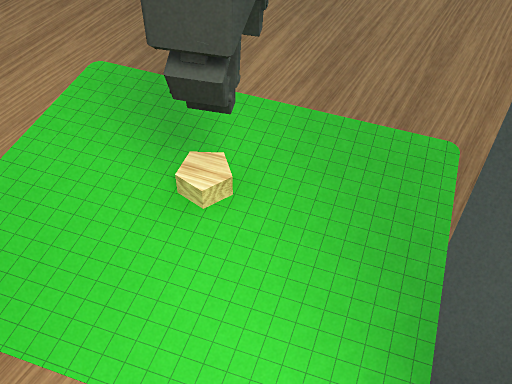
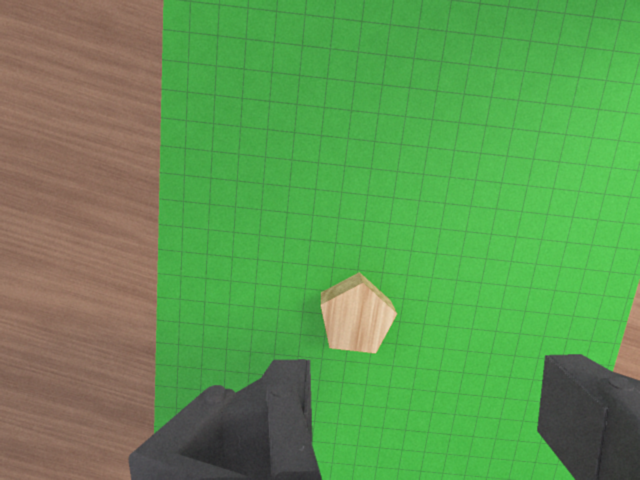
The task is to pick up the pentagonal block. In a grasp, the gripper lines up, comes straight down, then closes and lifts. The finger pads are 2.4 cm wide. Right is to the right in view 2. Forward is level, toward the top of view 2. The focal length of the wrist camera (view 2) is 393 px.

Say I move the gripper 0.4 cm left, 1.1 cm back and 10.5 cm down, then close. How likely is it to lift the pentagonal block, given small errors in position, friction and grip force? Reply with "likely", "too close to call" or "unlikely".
likely

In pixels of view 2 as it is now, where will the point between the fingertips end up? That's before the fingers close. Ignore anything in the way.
(367, 299)

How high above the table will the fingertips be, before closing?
1.5 cm

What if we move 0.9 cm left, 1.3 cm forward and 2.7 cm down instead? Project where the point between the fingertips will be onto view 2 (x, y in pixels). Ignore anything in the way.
(381, 313)

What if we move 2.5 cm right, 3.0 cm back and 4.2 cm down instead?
(456, 401)
